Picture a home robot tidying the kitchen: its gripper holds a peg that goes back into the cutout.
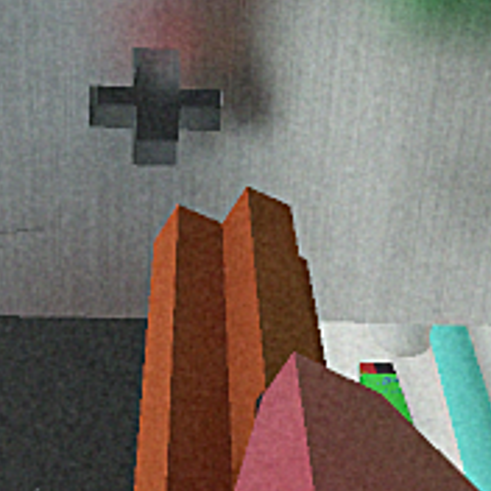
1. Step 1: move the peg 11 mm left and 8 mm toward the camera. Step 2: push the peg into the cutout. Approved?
No. Swing the peg's tail end 3° toward the camera, pivoting on its tip. Turn it 27° counterclockwise, as seen from its tail end. Then make that move, and slide it straight in.
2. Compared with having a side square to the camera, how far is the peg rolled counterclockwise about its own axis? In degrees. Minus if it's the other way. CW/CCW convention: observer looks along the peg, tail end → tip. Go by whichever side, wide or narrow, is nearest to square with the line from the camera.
-32
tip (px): (231, 250)
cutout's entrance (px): (155, 108)
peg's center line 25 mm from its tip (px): (242, 447)
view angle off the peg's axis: 40°
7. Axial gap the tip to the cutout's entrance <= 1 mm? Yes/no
no
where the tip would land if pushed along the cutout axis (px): (230, 163)
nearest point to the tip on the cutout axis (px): (141, 187)
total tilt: 3°
